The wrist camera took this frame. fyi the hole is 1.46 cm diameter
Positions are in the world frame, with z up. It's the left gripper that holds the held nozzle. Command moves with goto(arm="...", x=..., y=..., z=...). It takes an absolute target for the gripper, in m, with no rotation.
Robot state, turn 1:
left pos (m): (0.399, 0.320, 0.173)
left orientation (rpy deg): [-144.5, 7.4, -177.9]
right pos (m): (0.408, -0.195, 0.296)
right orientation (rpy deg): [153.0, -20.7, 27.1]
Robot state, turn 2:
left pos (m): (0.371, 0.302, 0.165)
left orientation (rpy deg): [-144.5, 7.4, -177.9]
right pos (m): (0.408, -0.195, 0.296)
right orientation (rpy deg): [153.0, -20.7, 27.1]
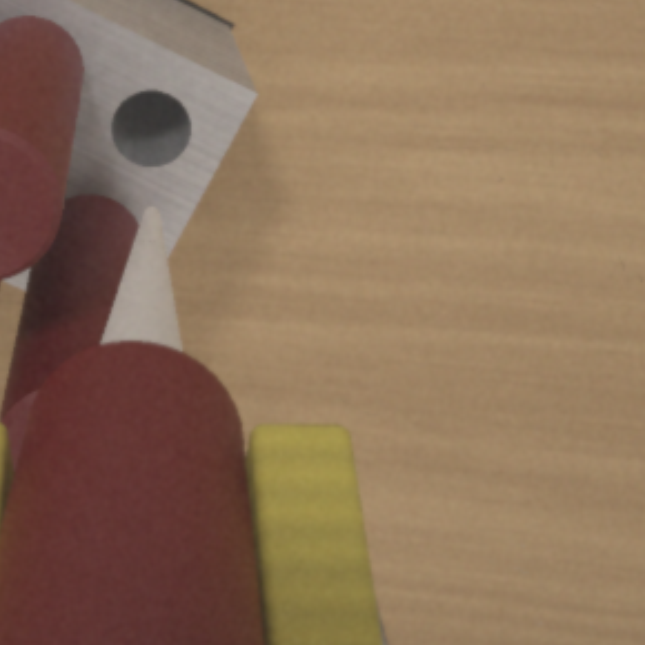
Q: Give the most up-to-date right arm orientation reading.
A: [153.0, -20.7, 27.1]
